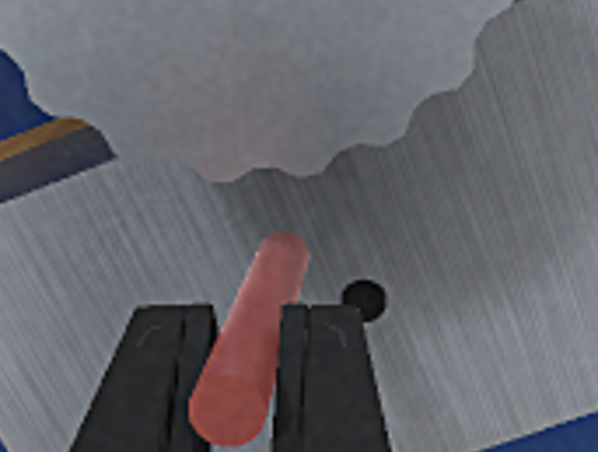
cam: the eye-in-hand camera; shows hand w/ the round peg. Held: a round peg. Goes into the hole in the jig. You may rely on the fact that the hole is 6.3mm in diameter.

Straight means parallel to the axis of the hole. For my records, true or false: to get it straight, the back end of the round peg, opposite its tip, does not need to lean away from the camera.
False
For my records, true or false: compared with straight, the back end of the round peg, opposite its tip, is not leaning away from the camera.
True
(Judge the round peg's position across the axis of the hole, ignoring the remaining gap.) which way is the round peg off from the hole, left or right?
left
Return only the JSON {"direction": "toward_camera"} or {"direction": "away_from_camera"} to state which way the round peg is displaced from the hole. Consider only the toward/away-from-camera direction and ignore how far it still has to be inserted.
{"direction": "toward_camera"}
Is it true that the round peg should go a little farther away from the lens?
Yes
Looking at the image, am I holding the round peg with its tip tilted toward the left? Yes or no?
No
